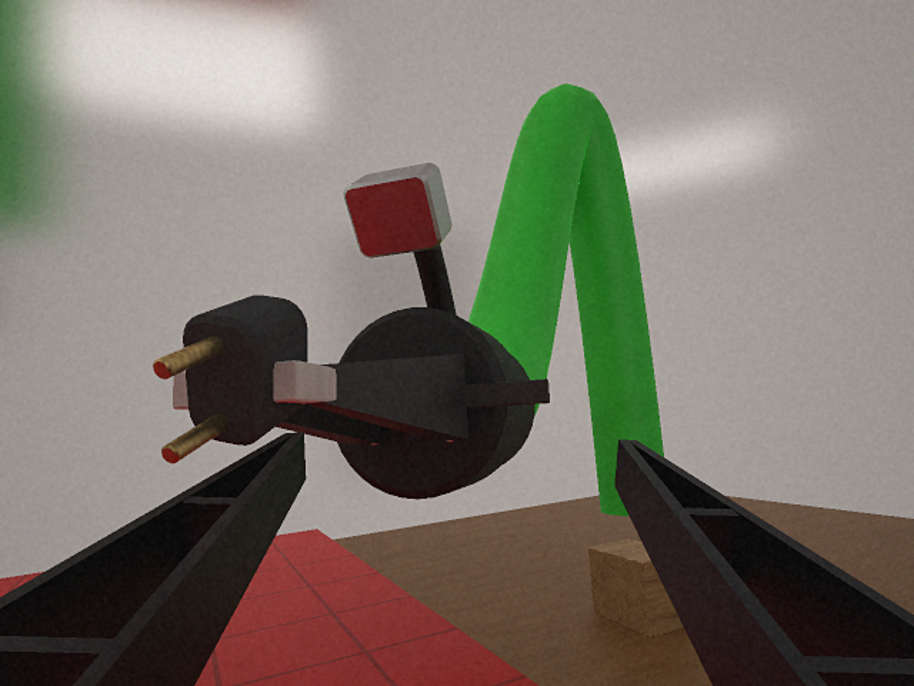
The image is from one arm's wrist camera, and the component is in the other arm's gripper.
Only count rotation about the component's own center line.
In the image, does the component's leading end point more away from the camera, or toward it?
toward
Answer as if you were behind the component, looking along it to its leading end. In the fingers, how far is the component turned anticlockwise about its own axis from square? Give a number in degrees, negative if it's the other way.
14
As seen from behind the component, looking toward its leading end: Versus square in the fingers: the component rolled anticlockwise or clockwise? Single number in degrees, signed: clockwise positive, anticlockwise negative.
-14
